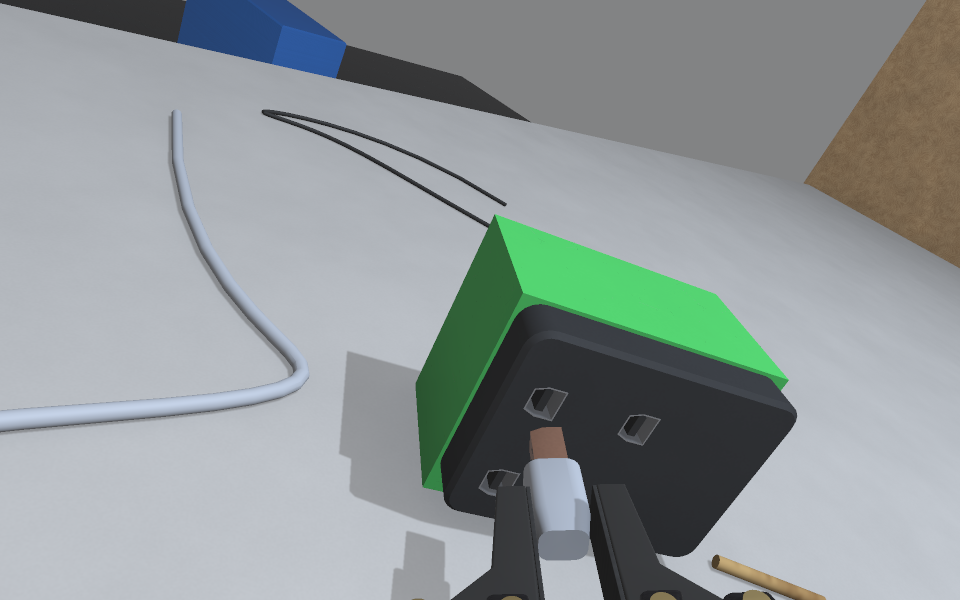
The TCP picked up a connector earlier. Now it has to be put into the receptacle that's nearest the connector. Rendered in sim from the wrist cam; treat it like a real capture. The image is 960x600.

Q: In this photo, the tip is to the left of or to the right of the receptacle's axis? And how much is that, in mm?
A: left, 2.6 mm

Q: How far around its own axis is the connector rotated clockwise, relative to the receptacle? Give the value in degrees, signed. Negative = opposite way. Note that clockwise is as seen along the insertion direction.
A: -23

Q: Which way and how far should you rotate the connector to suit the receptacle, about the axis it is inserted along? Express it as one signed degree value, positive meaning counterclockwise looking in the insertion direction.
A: -23°

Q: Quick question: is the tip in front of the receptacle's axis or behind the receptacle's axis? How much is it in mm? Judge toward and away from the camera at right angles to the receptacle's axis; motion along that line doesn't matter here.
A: behind, 5.1 mm

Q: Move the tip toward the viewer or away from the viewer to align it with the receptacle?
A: toward

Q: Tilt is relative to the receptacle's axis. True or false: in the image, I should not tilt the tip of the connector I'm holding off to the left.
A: False

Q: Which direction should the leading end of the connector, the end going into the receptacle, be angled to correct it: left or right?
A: left

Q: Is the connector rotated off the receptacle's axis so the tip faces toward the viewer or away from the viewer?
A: away

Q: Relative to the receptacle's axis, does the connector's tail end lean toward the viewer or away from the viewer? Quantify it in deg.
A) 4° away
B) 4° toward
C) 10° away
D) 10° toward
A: B
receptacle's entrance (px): (544, 402)
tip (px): (544, 439)
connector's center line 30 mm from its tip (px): (562, 537)
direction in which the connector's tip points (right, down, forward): [-0.03, -0.47, 0.88]
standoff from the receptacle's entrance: 6.8 mm
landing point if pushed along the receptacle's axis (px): (539, 421)
